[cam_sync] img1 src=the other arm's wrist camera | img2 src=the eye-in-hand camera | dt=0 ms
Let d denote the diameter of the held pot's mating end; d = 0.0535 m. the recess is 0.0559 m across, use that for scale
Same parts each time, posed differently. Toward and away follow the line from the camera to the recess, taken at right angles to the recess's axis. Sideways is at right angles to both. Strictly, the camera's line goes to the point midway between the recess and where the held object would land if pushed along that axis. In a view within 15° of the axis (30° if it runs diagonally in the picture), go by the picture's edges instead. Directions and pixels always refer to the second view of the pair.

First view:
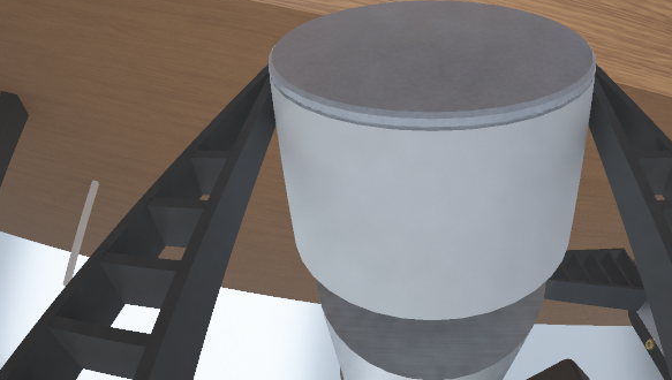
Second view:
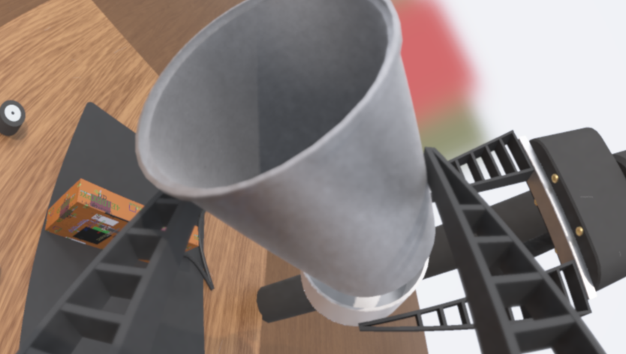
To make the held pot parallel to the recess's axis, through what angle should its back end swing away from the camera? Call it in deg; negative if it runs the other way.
+8.6
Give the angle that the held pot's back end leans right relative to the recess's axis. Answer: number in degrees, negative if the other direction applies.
-20.6
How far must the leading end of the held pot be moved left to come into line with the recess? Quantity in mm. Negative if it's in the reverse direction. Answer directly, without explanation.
0
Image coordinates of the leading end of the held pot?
[368, 231]
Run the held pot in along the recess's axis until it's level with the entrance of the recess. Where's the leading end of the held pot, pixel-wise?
[364, 245]

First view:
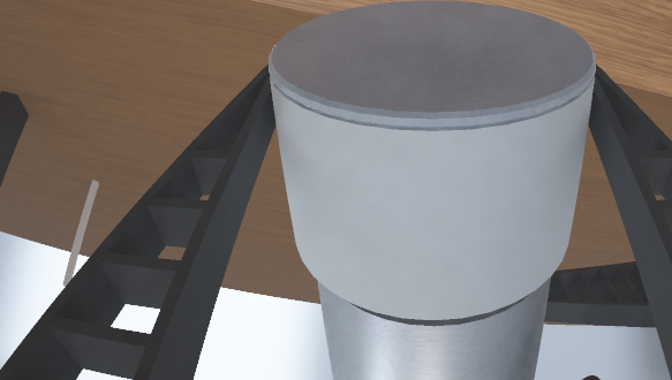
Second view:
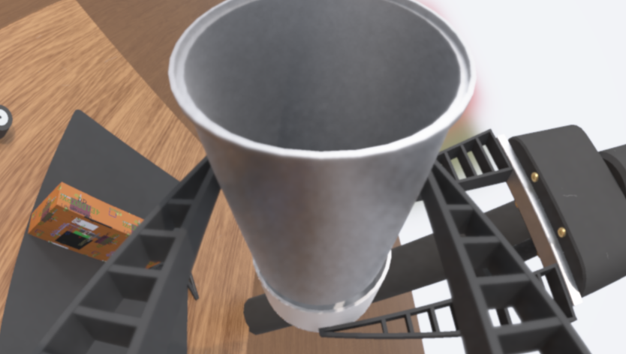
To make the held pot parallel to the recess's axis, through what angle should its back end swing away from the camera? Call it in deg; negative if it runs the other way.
0.0
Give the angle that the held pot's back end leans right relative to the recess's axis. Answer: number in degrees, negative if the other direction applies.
-0.1
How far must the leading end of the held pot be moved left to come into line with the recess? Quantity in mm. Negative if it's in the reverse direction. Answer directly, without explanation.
-1
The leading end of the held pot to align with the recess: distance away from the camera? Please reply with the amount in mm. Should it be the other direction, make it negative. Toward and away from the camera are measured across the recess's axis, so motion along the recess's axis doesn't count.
+1
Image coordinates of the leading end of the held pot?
[319, 240]
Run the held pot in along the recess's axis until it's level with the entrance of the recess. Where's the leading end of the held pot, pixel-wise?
[319, 246]

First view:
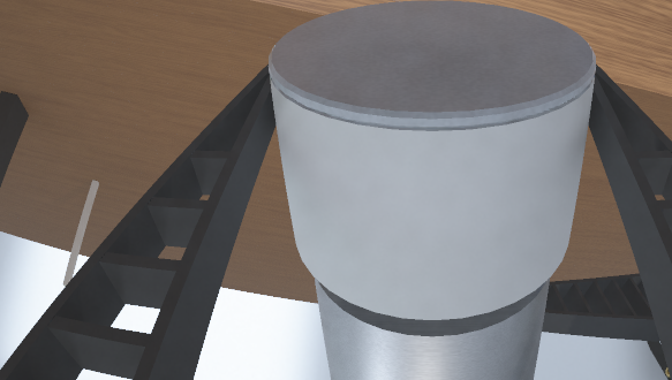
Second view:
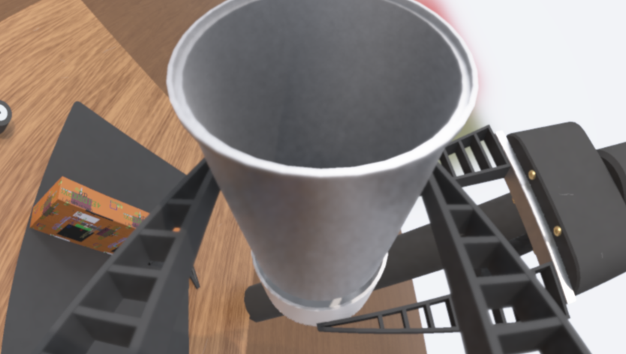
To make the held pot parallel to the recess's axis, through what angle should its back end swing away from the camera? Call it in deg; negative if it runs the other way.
0.0
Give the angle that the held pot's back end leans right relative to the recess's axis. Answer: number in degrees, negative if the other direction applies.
0.0
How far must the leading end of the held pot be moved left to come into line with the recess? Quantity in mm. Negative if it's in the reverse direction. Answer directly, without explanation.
0
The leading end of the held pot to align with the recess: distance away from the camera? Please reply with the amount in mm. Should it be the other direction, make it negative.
0
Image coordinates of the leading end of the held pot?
[319, 236]
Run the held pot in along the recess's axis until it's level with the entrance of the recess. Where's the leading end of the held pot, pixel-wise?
[319, 243]

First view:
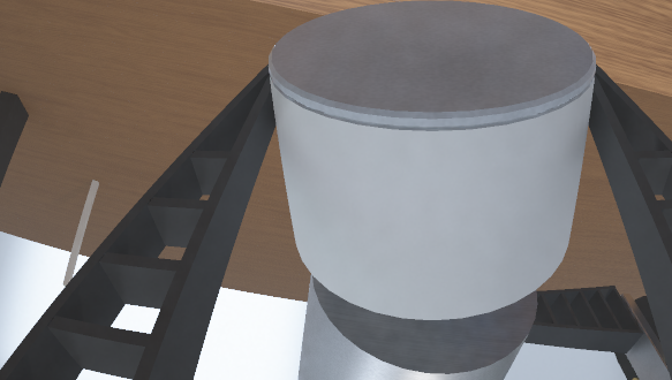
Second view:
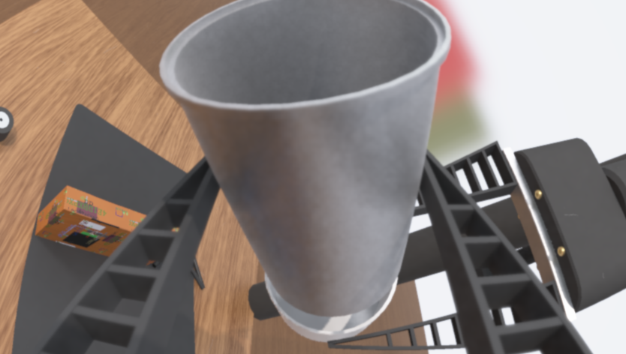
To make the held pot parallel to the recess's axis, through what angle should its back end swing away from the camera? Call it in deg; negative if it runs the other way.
-10.4
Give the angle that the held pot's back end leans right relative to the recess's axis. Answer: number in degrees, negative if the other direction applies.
-7.6
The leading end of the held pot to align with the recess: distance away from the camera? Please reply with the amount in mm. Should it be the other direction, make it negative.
-1
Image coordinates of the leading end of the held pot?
[333, 252]
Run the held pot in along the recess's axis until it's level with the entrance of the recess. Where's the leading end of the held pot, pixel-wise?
[331, 265]
